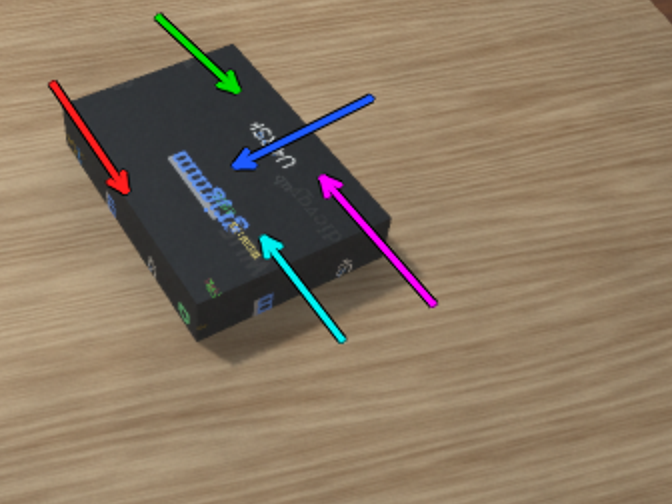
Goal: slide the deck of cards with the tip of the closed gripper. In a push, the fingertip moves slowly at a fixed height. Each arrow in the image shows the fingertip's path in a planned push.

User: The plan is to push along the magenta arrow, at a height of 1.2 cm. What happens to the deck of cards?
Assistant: It slides, and turns counterclockwise by about 15° (seen from above).
